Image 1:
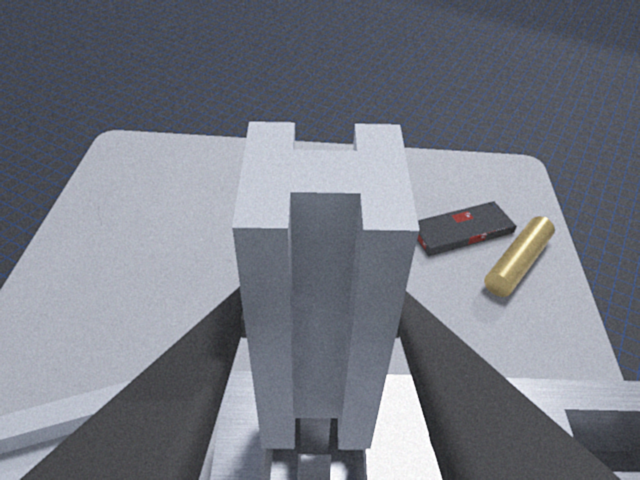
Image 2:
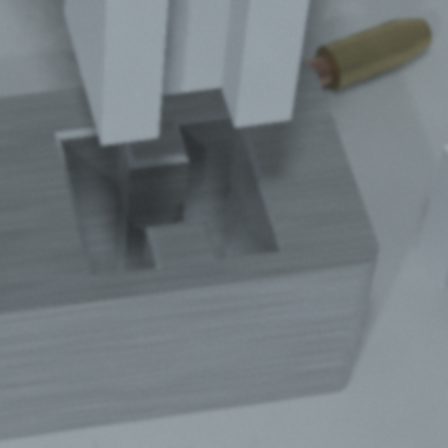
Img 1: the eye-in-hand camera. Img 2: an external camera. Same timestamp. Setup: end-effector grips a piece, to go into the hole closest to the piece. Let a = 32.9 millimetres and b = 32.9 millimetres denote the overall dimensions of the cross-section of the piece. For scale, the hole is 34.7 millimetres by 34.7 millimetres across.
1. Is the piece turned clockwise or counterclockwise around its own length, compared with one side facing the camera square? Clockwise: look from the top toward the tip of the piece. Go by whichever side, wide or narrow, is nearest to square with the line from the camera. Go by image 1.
Counterclockwise
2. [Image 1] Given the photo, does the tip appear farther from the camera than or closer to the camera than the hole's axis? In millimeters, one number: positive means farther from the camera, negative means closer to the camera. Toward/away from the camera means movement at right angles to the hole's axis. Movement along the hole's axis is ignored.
-2
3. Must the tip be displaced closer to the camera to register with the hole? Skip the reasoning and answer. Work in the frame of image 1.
No
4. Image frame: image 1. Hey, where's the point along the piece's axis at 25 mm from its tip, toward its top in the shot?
(318, 356)
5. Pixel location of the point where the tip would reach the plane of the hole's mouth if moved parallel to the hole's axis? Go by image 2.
(166, 182)
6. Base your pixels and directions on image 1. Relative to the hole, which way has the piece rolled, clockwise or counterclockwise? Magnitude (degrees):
1° counterclockwise
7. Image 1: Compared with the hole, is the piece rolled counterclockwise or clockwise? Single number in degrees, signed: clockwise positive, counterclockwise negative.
-1
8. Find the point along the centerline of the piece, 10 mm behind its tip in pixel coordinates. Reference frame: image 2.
(178, 20)
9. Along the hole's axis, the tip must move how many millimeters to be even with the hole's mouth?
29 mm
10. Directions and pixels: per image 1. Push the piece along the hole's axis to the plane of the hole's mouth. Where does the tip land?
(314, 437)
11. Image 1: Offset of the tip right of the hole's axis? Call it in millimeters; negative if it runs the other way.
0
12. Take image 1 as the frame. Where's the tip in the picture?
(316, 398)
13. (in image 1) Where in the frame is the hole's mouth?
(315, 432)
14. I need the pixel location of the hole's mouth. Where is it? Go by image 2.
(167, 190)
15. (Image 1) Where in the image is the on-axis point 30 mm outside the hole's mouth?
(317, 391)
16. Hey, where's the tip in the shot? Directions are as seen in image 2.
(175, 65)
